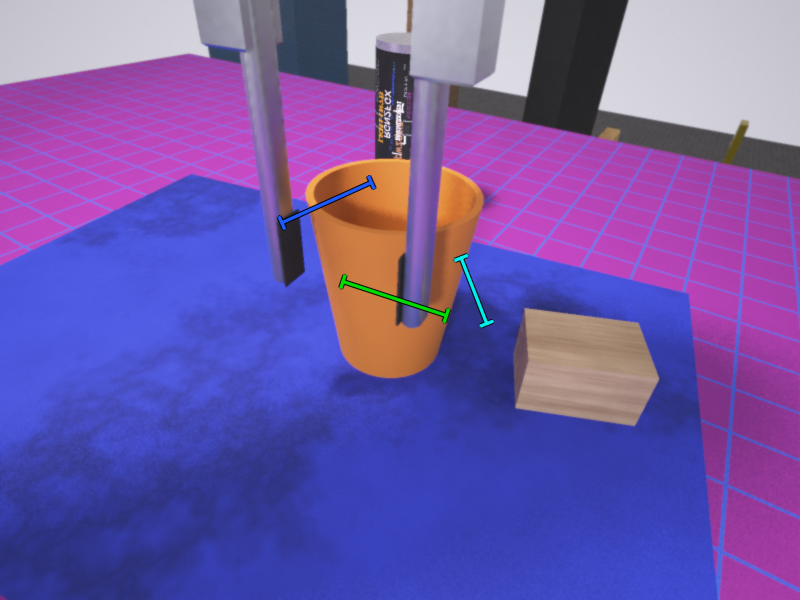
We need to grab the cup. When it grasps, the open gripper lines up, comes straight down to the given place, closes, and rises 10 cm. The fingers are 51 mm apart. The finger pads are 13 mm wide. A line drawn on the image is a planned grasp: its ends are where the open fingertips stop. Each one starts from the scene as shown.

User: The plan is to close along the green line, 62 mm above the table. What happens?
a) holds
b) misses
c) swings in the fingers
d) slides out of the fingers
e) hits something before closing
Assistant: e

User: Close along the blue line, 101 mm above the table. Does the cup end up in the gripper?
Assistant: No
